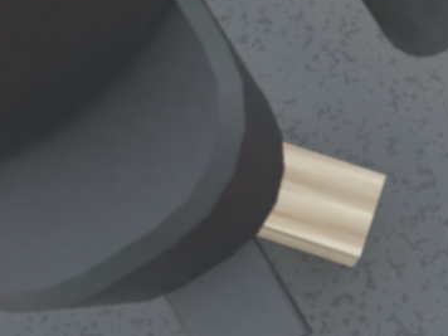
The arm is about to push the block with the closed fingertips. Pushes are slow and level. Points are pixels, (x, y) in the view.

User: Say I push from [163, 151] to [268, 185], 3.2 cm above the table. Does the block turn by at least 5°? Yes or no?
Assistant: No
